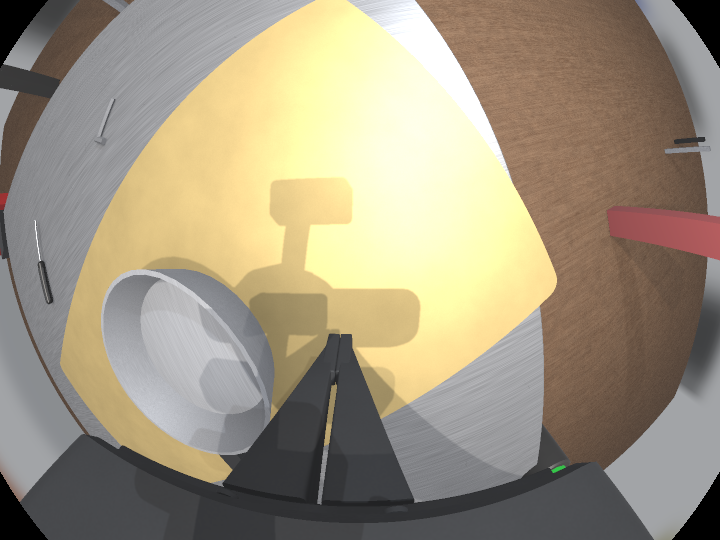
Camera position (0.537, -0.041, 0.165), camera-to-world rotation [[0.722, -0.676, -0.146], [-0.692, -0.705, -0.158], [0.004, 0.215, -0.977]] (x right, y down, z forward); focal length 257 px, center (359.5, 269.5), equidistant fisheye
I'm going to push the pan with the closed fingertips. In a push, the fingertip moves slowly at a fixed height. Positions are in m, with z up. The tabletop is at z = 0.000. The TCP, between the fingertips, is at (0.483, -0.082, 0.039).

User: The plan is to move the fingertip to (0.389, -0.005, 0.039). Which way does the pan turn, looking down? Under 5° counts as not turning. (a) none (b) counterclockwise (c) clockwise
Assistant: b
